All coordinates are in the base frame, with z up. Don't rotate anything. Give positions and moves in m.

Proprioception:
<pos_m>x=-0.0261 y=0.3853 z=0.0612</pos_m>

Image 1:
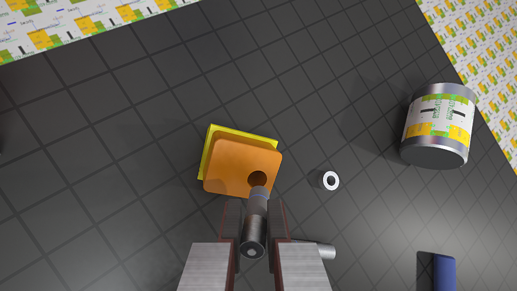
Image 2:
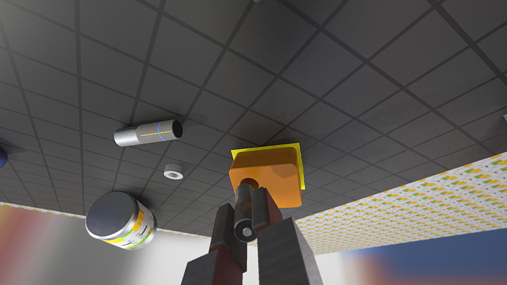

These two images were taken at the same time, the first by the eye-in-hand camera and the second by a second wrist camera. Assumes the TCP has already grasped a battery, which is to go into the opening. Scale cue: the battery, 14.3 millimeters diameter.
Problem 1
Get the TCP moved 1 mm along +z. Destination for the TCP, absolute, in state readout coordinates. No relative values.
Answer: x=-0.0261 y=0.3853 z=0.0622
